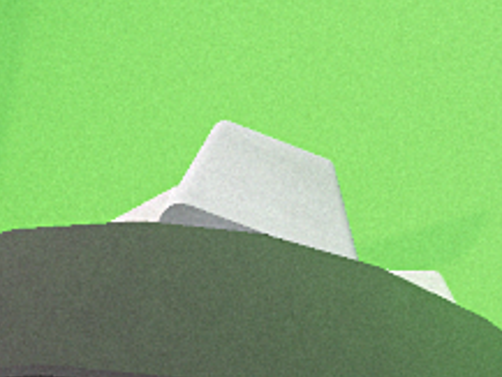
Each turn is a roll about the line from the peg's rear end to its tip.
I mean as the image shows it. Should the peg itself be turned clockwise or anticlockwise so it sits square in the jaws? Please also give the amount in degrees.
Anticlockwise, 19.8°
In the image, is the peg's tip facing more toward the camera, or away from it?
Away
